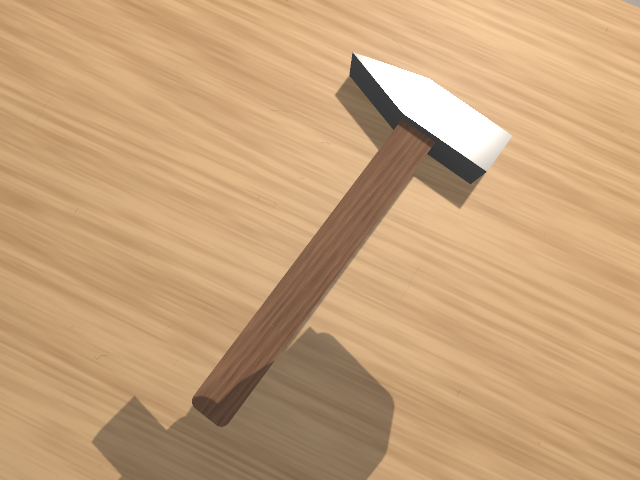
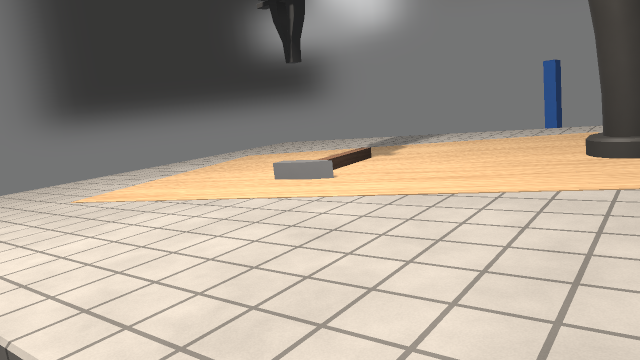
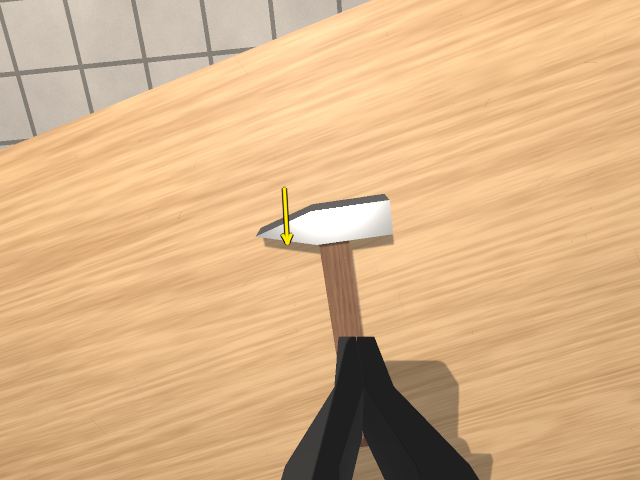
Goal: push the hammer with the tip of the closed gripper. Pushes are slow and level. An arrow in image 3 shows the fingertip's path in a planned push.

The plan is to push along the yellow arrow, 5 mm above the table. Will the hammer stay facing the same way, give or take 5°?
No.
